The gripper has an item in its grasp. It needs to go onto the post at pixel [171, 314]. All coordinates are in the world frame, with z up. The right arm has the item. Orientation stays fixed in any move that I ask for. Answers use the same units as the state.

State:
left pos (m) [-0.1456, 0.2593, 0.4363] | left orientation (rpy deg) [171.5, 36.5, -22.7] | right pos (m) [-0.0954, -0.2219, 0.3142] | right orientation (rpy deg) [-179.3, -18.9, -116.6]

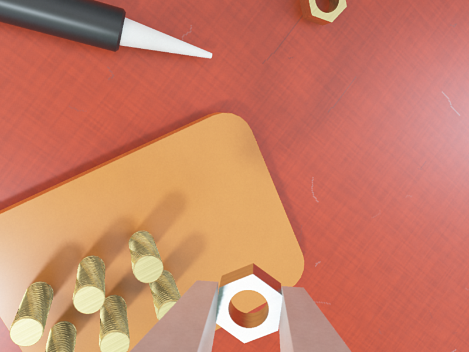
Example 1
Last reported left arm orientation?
[171.5, 36.5, -22.7]
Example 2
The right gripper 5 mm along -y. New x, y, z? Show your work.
Now at [-0.0954, -0.2219, 0.3142]
Move by [0.0000, -0.0050, 0.0000]
x: -0.0954 + 0.0000 = -0.0954
y: -0.2219 - 0.0050 = -0.2269
z: 0.3142 + 0.0000 = 0.3142
So: [-0.0954, -0.2269, 0.3142]
